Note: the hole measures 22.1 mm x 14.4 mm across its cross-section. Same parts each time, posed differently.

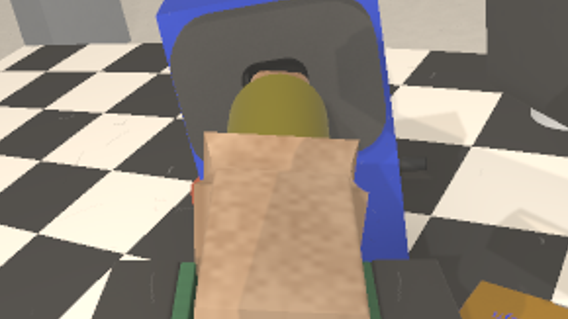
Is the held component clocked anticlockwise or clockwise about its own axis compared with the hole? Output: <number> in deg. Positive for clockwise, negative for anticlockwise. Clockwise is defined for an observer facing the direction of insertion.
14
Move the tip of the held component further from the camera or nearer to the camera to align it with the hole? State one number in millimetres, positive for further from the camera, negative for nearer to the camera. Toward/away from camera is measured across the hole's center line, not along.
2.2
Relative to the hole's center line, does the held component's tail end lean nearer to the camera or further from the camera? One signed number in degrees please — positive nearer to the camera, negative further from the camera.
-1
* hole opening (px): x=280, y=104
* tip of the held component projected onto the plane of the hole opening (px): x=278, y=96
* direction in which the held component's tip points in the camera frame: [-0.02, -0.58, 0.82]

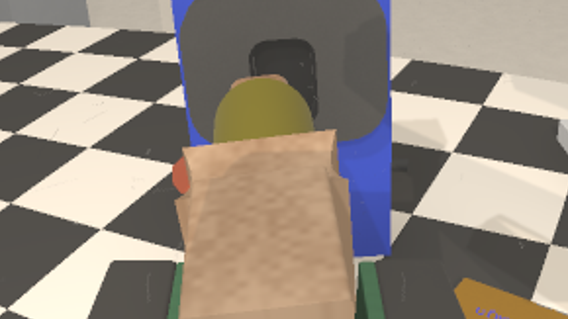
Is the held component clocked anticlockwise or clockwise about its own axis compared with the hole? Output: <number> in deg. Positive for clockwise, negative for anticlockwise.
-2
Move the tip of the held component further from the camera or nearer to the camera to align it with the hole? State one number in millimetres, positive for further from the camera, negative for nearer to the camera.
-3.2
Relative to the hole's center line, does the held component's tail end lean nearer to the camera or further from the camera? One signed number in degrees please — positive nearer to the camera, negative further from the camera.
-1
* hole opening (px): x=284, y=84
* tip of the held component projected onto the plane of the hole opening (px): x=263, y=96
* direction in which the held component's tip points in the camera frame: [-0.07, -0.56, 0.82]

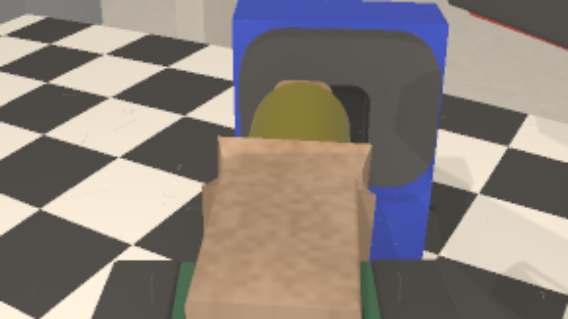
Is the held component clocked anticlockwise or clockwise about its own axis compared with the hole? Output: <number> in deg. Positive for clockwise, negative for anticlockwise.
1
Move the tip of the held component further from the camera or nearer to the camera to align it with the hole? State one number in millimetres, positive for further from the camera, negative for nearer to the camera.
7.7
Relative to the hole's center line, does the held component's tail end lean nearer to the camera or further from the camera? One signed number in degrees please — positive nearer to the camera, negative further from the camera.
0
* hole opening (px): x=336, y=128
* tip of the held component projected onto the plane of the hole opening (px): x=302, y=102
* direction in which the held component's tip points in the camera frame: [0.05, -0.55, 0.83]

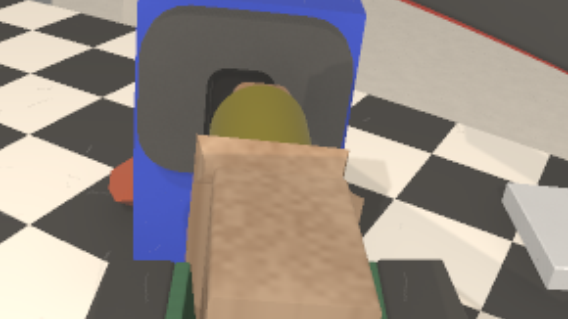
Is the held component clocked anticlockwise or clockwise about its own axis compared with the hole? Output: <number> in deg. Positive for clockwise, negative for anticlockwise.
2
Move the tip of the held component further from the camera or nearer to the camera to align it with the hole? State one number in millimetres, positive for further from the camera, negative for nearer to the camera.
-0.4
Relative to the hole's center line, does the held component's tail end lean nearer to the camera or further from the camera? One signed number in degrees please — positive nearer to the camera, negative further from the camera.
1
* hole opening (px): x=238, y=115
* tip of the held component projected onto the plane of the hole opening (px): x=258, y=118
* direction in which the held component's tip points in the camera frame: [-0.08, -0.54, 0.84]

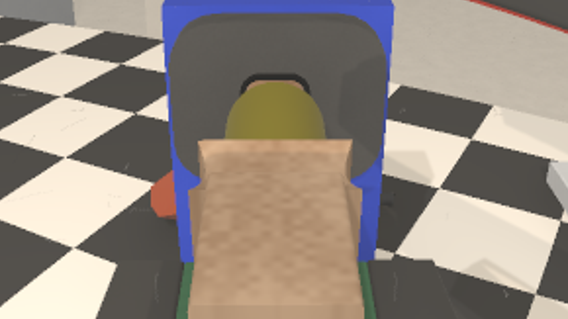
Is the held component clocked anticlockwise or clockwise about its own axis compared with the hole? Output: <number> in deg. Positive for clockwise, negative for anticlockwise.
0
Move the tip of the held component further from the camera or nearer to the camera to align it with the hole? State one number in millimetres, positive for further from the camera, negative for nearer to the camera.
0.0
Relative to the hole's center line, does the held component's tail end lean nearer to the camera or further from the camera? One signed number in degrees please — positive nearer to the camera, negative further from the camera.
0
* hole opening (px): x=275, y=120
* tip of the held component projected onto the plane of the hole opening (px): x=275, y=120
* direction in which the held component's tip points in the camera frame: [-0.03, -0.55, 0.83]

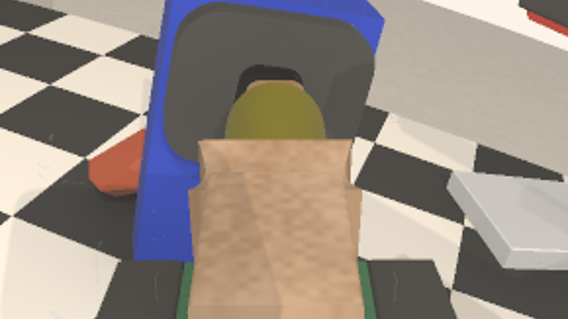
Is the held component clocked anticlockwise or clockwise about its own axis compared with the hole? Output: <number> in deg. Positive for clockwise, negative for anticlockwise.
-12
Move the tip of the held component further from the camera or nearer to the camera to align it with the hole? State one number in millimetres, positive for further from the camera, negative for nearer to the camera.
2.2
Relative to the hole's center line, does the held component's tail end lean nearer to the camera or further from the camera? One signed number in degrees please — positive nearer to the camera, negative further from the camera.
5
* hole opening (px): x=264, y=109
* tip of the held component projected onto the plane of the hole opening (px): x=267, y=100
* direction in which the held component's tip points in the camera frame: [-0.03, -0.55, 0.83]

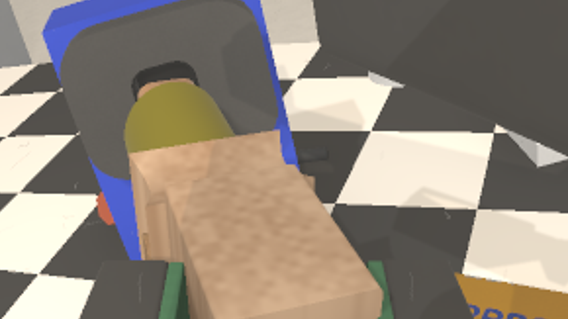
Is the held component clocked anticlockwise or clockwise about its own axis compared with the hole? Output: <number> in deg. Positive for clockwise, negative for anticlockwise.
12
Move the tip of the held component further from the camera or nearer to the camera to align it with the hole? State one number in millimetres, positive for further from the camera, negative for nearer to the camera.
2.4
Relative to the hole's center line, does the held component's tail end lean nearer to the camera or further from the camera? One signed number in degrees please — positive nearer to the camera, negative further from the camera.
0
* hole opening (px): x=171, y=108
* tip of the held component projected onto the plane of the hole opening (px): x=168, y=99
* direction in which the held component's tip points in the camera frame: [-0.34, -0.54, 0.77]

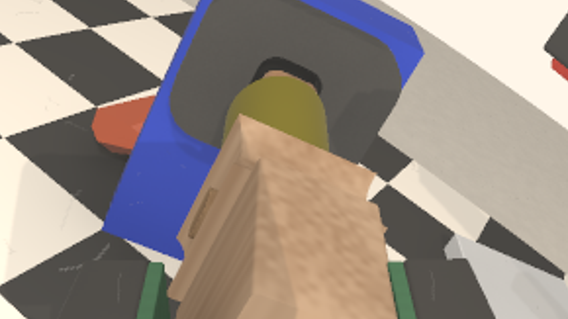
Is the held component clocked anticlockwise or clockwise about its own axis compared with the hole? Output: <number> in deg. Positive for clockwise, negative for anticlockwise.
0
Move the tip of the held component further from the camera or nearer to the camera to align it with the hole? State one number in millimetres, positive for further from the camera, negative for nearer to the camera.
0.3
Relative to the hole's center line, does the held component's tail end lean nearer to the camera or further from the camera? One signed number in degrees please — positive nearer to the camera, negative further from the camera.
0
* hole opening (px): x=275, y=105
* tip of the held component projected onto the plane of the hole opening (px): x=275, y=104
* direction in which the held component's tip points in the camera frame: [-0.02, -0.57, 0.82]
